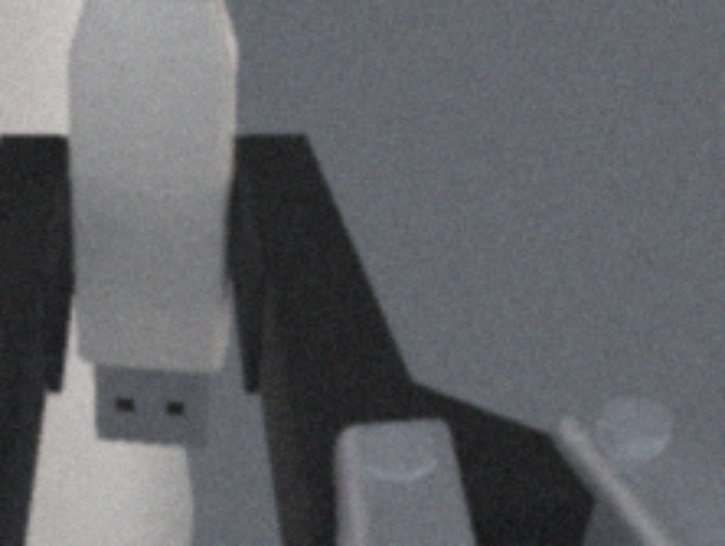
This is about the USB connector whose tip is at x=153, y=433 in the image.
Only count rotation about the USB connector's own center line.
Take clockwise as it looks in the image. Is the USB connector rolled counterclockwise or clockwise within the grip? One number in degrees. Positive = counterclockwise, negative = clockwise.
-7
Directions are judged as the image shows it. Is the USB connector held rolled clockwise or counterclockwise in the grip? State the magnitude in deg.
clockwise, 7°
